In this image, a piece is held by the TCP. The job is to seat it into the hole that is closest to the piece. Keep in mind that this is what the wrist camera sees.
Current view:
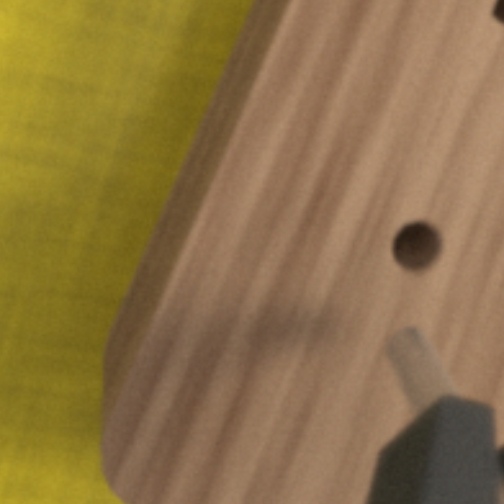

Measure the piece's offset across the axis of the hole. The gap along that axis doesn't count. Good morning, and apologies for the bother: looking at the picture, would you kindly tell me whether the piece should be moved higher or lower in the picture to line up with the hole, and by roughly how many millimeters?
Higher, by 7.6 mm

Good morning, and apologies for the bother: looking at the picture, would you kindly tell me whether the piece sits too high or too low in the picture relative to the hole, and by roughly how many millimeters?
Too low, by 7.6 mm

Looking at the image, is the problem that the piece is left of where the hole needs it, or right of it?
It's left of it.

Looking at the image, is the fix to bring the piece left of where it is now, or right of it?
The fix is to bring it right.

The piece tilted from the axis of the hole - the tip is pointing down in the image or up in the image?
up

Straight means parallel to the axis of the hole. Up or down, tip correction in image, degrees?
Down 6°
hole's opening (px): (416, 247)
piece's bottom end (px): (407, 348)
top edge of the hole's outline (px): (416, 222)
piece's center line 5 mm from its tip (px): (421, 375)
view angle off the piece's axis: 33°
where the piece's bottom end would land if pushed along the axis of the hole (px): (388, 320)
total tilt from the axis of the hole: 6°
